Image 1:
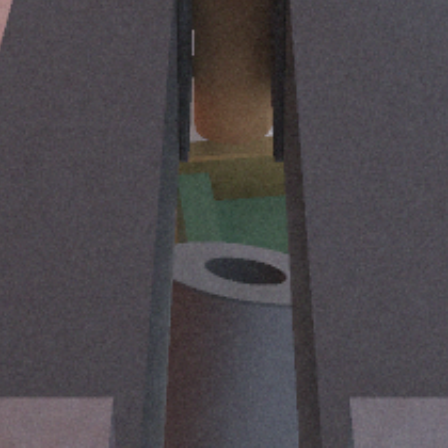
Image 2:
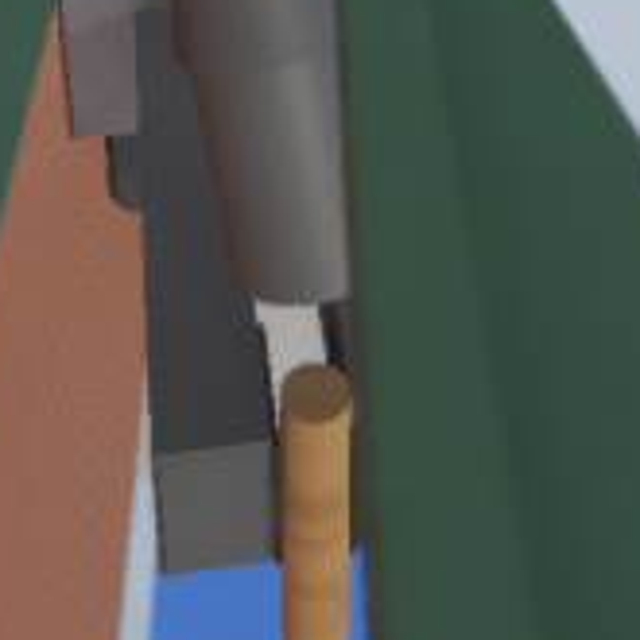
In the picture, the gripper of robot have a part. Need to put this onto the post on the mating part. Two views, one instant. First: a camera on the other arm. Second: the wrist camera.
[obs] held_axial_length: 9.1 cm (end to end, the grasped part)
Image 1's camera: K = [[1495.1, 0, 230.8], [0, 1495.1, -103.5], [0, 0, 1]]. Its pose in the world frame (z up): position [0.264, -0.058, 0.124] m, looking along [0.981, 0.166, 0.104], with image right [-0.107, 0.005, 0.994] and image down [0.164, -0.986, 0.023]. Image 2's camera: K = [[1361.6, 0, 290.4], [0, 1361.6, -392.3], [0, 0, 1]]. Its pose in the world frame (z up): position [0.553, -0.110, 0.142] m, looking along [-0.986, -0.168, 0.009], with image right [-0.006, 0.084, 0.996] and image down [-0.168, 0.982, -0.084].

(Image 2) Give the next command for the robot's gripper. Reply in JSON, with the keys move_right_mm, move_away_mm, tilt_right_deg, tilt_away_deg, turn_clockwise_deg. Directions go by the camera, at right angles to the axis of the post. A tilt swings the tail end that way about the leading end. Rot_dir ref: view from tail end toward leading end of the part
{"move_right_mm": -0.3, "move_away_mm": -5.0, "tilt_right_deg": 12, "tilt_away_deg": -16, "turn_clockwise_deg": 0}
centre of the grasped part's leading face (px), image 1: (245, 270)
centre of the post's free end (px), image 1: (233, 124)
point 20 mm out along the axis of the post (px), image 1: (235, 305)
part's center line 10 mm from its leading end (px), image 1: (229, 375)
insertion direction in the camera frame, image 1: [-0.01, -0.94, -0.34]
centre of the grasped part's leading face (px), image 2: (317, 255)
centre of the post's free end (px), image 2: (314, 392)
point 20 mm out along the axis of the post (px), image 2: (314, 237)
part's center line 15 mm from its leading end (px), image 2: (287, 114)
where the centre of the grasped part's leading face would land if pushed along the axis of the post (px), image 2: (317, 350)
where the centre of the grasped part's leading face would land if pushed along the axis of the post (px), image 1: (244, 151)
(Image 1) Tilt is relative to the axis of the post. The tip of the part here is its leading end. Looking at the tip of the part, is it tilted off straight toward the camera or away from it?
Away
